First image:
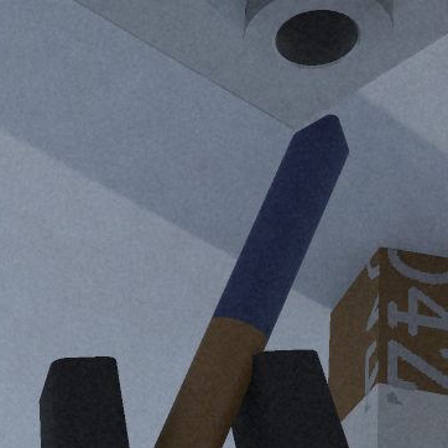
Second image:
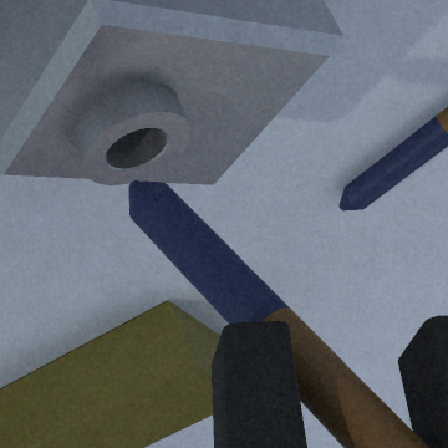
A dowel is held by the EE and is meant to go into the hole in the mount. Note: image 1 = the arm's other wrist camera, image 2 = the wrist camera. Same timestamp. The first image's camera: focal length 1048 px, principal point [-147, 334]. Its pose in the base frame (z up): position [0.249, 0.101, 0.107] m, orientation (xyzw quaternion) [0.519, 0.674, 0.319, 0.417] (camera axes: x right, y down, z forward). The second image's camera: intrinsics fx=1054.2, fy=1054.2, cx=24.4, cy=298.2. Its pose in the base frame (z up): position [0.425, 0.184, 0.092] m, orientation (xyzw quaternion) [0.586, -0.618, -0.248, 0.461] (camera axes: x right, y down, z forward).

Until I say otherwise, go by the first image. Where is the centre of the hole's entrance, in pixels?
[315, 40]

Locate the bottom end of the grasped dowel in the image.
[332, 118]

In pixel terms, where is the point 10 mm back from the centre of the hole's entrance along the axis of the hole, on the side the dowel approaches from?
[312, 116]

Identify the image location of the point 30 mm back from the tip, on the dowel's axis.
[218, 378]

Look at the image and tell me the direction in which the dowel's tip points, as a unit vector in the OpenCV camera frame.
[0.46, -0.86, 0.21]

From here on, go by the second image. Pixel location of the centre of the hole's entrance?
[137, 150]

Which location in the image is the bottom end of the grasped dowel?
[133, 185]

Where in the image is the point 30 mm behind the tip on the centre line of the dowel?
[305, 363]

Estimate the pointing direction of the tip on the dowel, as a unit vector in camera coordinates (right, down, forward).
[-0.50, -0.64, 0.58]

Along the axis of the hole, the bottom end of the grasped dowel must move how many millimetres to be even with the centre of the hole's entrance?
6.7 mm

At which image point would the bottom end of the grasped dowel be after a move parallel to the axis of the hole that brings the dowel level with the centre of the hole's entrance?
[114, 139]

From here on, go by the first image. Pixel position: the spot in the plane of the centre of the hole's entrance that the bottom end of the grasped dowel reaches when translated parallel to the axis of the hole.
[334, 68]

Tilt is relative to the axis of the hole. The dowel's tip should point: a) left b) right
a

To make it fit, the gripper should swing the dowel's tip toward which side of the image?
Left

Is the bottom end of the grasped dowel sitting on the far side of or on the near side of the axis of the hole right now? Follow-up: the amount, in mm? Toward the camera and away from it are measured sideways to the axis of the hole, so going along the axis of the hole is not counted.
Far side, 4.1 mm

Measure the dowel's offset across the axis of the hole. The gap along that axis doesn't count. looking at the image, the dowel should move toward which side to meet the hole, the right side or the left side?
the left side

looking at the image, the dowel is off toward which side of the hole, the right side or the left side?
the right side

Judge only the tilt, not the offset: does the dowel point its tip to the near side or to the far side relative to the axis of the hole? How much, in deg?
Near side, 7 deg

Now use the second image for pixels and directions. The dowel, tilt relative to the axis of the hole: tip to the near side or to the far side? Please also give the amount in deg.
Far side, 8 deg

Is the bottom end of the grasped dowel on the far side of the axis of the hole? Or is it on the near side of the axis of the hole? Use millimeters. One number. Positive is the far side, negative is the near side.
-4.1

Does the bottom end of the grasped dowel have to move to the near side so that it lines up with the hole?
No

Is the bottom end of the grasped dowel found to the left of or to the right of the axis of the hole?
Left
